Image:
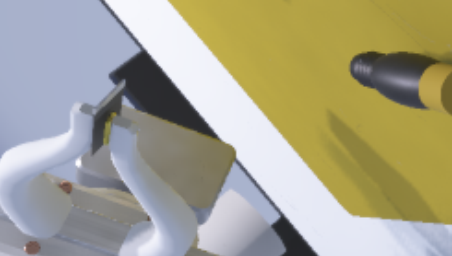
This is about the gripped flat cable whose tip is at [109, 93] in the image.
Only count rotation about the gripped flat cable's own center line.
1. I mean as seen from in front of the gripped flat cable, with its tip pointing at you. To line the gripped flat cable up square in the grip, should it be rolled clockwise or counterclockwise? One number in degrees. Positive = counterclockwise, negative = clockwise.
16
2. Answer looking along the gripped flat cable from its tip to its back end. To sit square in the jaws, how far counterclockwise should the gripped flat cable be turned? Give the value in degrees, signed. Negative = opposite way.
16
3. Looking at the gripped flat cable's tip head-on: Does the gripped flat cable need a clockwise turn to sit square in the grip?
No
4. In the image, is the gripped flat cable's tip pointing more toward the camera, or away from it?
Toward
